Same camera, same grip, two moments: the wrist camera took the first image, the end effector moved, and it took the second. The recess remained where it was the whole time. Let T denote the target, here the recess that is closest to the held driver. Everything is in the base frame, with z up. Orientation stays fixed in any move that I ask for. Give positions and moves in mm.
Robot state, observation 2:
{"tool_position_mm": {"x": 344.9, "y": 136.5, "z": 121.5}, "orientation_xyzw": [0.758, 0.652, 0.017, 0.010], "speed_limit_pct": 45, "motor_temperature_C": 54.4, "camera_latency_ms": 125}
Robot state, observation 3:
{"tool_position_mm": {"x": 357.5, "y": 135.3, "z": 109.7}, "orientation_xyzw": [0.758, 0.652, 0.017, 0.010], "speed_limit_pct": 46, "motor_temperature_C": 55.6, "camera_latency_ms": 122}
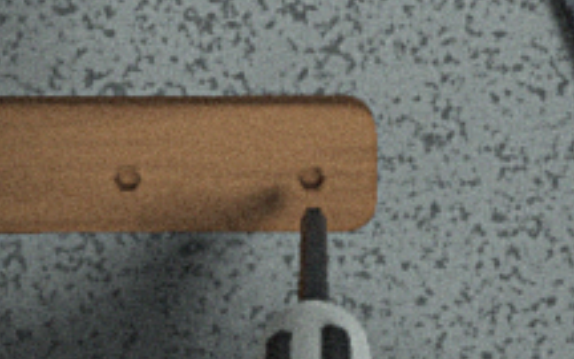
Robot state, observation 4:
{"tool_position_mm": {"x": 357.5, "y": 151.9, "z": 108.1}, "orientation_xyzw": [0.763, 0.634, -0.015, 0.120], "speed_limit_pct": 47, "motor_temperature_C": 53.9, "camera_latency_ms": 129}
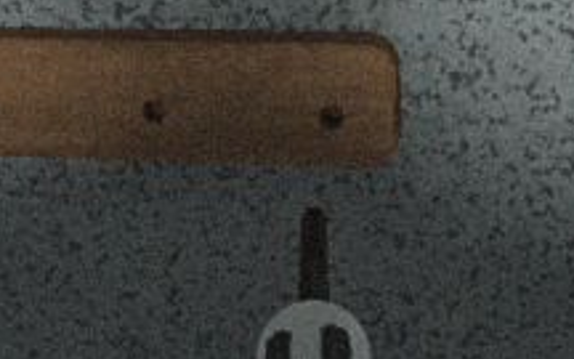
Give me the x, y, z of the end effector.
{"x": 357.5, "y": 151.9, "z": 108.1}

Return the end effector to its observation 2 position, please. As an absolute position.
{"x": 344.9, "y": 136.5, "z": 121.5}
